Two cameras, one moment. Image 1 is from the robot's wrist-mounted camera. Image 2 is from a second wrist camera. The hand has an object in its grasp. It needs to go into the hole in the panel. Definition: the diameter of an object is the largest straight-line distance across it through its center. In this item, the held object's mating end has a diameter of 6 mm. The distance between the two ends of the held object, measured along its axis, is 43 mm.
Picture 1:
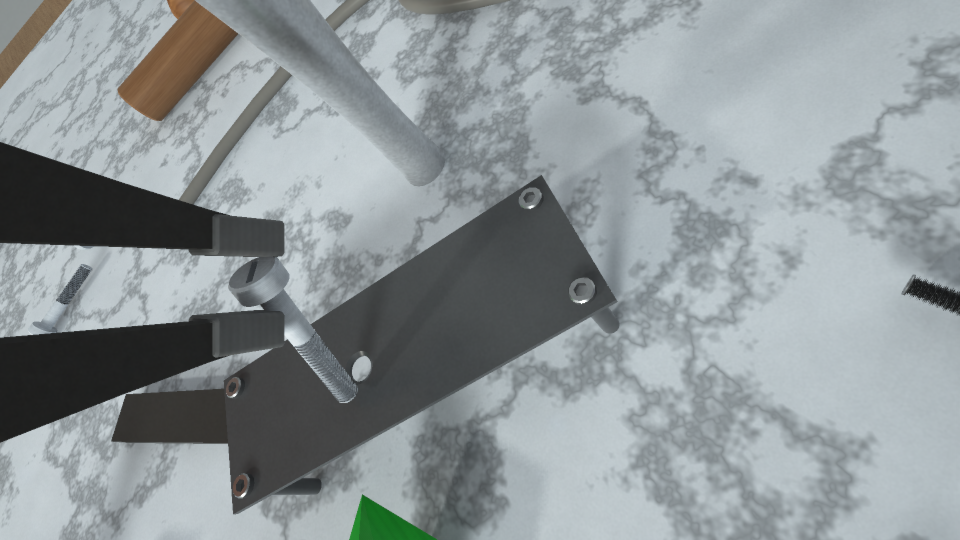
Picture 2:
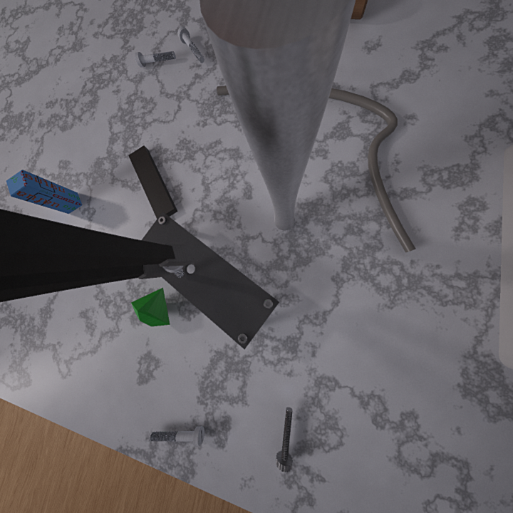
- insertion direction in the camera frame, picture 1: [0.44, 0.37, 0.82]
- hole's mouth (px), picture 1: (358, 367)
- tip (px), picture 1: (347, 394)

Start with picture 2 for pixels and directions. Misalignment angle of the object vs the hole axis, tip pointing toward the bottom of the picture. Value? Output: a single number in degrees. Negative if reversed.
10
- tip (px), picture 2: (179, 273)
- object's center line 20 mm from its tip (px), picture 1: (308, 343)
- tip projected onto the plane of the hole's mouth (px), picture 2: (182, 273)
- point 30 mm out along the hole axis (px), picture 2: (165, 266)
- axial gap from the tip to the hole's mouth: 3.0 mm

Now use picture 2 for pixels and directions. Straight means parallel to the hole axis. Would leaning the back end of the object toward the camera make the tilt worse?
Yes

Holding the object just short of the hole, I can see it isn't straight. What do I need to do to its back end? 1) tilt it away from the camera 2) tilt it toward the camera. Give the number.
1
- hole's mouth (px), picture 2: (190, 268)
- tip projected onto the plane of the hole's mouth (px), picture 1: (355, 395)

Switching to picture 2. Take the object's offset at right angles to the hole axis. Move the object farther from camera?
No
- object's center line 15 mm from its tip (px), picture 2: (177, 270)
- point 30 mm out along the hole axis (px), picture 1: (271, 340)

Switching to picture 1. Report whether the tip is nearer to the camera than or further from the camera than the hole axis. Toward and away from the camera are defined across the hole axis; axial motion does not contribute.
nearer
